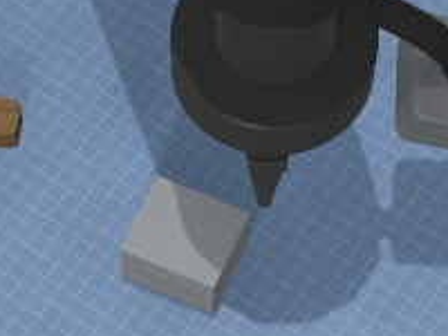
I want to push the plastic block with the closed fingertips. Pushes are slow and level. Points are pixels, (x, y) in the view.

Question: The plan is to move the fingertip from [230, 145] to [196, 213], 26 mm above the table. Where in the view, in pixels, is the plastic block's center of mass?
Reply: [185, 245]

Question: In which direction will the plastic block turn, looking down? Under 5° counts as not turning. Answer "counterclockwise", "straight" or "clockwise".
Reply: straight
